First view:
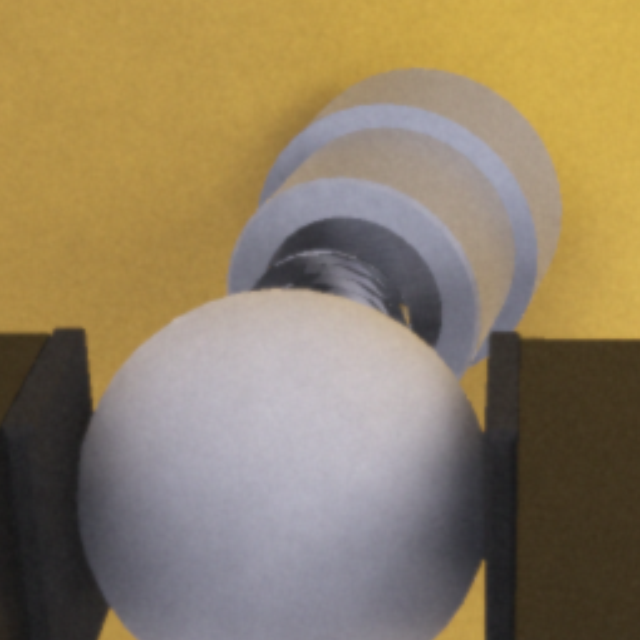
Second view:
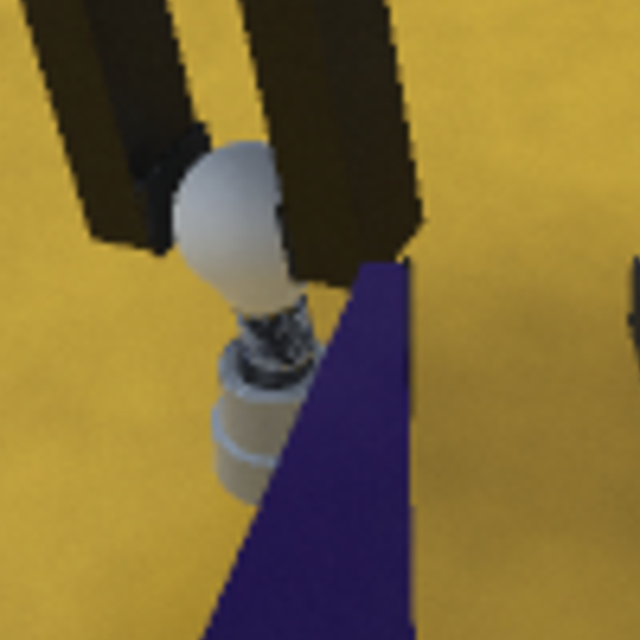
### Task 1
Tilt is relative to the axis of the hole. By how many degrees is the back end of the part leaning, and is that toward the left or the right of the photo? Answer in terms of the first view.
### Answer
10°, toward the right.

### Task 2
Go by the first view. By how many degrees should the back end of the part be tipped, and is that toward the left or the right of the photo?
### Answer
10°, toward the left.

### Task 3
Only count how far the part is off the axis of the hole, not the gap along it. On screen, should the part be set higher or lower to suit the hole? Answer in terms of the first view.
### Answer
higher

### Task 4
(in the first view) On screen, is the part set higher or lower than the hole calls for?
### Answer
lower

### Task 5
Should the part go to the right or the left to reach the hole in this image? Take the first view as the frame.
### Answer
The right

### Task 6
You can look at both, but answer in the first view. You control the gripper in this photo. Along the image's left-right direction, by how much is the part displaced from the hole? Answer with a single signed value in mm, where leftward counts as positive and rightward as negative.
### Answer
+1.3 mm

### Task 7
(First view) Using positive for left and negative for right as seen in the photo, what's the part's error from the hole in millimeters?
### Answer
+1.3 mm
